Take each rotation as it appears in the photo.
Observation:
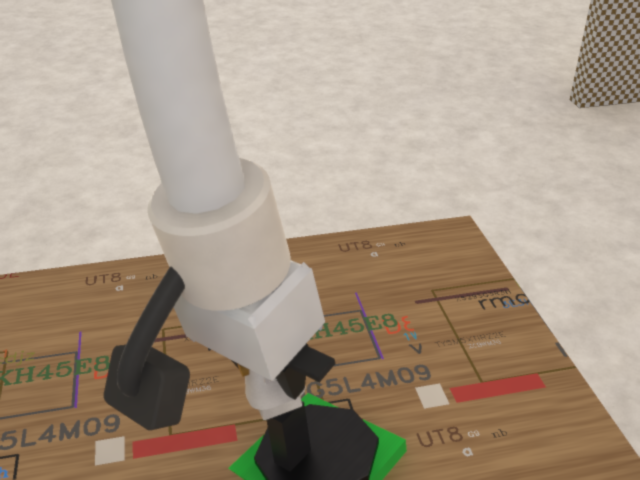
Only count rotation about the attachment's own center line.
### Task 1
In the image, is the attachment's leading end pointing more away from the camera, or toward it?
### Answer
Away
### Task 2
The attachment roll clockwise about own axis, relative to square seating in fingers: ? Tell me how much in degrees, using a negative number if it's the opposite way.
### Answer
+30
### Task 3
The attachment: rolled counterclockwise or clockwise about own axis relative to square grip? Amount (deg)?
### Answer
30° clockwise
